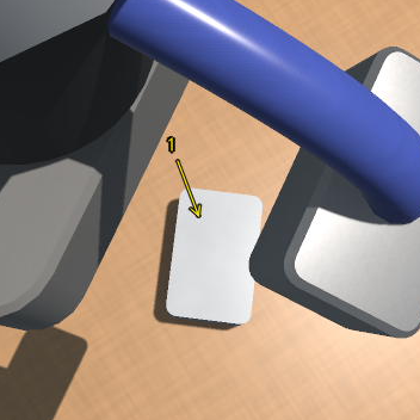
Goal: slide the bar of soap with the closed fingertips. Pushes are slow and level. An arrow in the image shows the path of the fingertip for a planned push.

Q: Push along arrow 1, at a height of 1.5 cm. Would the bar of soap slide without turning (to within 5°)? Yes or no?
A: Yes

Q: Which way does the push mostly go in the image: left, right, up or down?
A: down

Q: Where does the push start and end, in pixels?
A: From [177, 160] to [198, 215]
